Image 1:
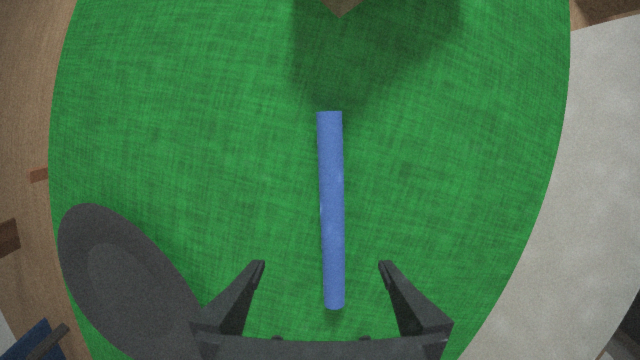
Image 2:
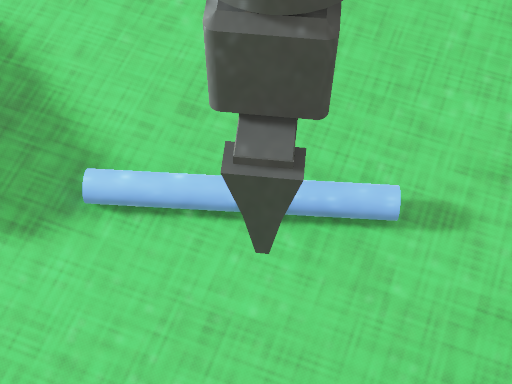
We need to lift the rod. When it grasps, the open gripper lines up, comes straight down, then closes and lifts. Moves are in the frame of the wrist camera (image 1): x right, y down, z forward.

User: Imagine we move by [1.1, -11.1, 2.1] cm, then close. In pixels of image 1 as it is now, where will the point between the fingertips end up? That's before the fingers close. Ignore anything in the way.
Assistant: [335, 115]

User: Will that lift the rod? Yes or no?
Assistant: Yes

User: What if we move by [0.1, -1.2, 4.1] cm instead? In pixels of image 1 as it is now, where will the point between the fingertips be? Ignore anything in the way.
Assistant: [322, 235]

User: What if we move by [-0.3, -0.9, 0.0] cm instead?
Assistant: [316, 252]

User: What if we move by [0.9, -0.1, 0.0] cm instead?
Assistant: [333, 263]

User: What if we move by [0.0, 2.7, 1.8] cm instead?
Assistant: [321, 288]

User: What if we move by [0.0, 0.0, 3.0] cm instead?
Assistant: [321, 253]

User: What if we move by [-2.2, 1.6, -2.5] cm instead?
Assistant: [287, 299]
